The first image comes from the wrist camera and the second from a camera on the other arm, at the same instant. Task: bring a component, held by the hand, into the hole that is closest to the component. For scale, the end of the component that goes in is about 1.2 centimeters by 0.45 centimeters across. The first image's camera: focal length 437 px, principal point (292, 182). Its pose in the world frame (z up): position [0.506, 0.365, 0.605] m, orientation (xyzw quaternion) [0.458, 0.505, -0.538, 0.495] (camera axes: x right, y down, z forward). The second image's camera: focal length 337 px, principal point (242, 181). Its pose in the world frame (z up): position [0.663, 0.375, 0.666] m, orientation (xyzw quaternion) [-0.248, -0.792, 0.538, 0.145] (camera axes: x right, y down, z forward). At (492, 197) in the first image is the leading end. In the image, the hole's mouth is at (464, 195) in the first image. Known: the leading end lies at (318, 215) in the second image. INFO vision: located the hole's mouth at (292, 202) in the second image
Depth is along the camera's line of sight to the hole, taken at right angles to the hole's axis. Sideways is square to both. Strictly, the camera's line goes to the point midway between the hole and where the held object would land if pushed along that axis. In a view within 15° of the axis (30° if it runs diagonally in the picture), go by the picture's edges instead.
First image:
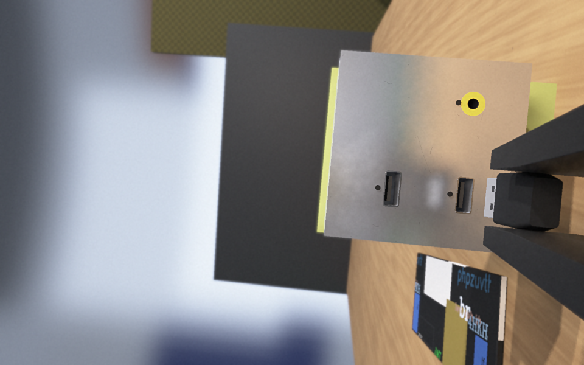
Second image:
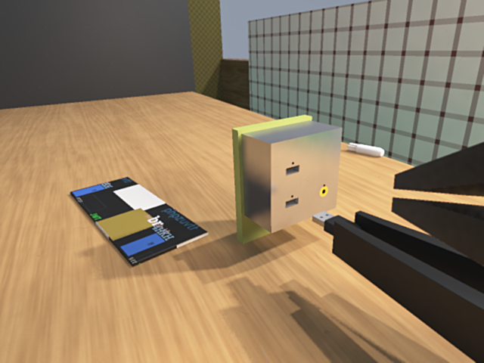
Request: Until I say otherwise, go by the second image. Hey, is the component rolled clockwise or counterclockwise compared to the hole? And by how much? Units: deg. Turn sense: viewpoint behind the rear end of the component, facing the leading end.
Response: 0 deg

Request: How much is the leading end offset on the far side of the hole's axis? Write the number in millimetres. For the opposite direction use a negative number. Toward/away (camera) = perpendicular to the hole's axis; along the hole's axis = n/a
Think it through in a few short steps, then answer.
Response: The second image: leading end at (318, 215), hole at (292, 202)
The first image: leading end at (492, 197), hole at (464, 195)
Let g be the gap along the axis, d the offset away from the second image's camera, and s the offset downward in the second image
s ≈ -0.3 mm
In the second image it looks 20.4 mm out along the axis: 0.74 g + 0.67 d = 20.4
In the first image it looks -0.1 mm across the axis (down is positive): -0.81 d + 0.59 s = -0.1
Solving: g = 27.7 mm, d = -0.1 mm
Answer: -0.1

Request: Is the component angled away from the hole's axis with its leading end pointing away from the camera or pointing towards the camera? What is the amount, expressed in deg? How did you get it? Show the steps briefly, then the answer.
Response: Leading end at (318, 215)
10 mm back along its center line: (328, 221)
If it were straight, that would be at (328, 221)
The difference has a component of 0.0 px towards the camera
At about 0.89 px/mm, that's 0.0 / 0.89 = 0.0 mm
Its rear end leans asin(0.0 / 10) = 0° that way
Answer: 0 deg
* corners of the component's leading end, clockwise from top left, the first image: (487, 177), (501, 179), (498, 217), (483, 216)
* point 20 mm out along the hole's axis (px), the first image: (484, 197)
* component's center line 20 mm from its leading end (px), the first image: (522, 200)
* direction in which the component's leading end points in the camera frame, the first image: [0.07, 0.00, 1.00]
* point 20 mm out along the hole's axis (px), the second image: (310, 212)
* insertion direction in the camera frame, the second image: [-0.55, -0.30, 0.78]
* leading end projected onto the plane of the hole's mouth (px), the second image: (292, 202)
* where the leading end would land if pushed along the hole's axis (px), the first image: (463, 195)

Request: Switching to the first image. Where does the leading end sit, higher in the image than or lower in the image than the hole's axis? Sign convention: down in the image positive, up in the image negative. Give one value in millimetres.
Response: -0.1
